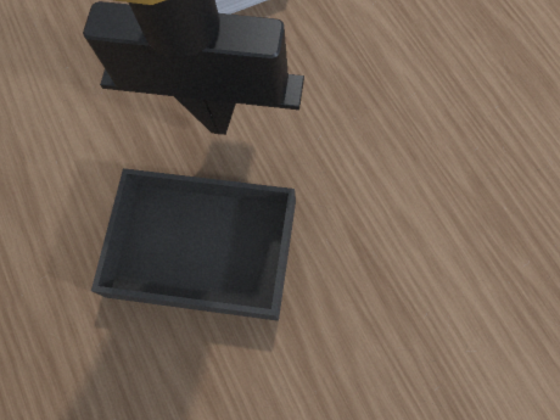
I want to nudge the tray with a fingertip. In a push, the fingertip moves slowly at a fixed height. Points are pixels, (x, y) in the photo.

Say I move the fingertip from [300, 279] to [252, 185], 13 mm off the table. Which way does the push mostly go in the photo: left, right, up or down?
up

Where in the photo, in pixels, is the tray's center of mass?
[201, 245]

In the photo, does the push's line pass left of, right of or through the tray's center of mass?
Right of it

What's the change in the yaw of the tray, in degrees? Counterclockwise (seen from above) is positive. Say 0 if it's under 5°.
29
